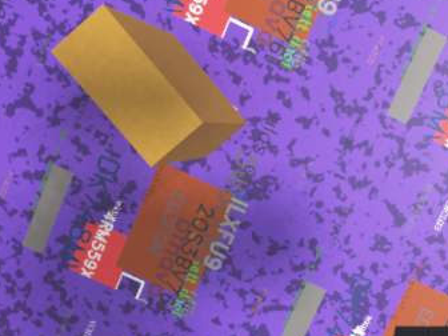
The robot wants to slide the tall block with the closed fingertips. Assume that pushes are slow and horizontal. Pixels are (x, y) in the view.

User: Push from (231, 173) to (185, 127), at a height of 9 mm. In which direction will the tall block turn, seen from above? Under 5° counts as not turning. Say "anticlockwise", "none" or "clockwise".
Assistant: clockwise
